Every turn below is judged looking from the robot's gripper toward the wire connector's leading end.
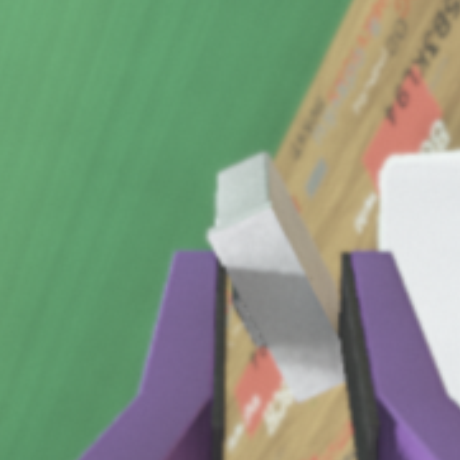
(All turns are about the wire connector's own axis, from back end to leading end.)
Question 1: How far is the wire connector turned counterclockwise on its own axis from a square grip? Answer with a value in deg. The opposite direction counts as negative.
+26
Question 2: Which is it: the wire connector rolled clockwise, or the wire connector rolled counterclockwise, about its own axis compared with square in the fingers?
counterclockwise
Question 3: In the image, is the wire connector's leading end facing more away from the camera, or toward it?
away
